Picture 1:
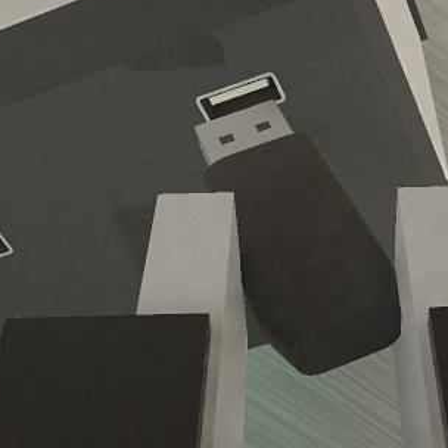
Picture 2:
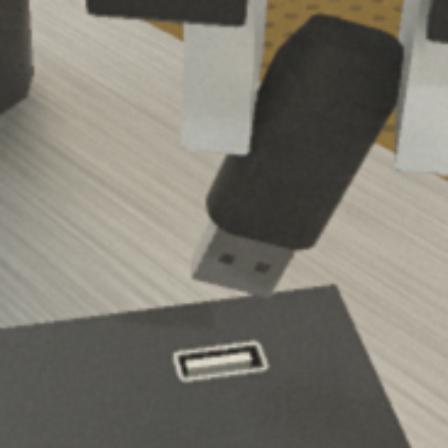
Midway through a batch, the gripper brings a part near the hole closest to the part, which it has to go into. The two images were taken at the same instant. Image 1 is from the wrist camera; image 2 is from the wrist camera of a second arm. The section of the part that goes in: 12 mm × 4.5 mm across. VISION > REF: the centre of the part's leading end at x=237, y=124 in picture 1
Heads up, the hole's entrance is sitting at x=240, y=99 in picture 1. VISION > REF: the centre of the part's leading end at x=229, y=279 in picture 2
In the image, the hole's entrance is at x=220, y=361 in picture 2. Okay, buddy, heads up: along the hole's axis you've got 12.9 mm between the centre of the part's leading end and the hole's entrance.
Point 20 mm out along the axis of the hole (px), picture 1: x=234, y=178
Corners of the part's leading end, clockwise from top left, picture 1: x=193, y=125, x=273, y=97, x=280, y=123, x=201, y=150
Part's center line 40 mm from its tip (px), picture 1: x=334, y=312
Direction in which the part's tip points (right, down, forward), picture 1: [-0.32, -0.55, 0.77]
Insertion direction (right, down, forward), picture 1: [-0.01, -0.60, 0.80]
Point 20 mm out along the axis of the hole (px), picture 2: x=225, y=262
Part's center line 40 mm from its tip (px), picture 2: x=342, y=65
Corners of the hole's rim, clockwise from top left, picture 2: x=176, y=355, x=256, y=344, x=264, y=367, x=183, y=378
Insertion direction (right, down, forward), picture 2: [0.04, 0.80, 0.60]
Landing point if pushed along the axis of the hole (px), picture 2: x=226, y=341
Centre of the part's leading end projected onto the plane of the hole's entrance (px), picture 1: x=241, y=76
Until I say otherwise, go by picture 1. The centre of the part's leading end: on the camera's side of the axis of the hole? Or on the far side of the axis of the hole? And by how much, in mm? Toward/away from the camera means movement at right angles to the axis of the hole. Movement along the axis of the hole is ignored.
Camera's side, 4 mm
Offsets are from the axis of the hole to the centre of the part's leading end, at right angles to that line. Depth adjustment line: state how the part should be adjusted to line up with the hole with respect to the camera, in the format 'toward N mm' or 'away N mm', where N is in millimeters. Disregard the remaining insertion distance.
away 4 mm
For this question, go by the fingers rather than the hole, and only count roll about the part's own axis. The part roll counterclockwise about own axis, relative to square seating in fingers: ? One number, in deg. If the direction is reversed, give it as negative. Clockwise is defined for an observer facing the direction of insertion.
9
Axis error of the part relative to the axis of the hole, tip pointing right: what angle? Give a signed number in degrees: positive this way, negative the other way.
-18
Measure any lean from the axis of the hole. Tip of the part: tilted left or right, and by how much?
Left by 18°
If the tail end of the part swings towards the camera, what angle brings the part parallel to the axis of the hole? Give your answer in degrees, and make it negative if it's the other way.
-4
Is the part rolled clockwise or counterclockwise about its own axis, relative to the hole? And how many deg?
Clockwise, 11 degrees
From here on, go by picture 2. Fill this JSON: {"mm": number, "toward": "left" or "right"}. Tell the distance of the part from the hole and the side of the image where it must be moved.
{"mm": 1, "toward": "left"}
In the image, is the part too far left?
No
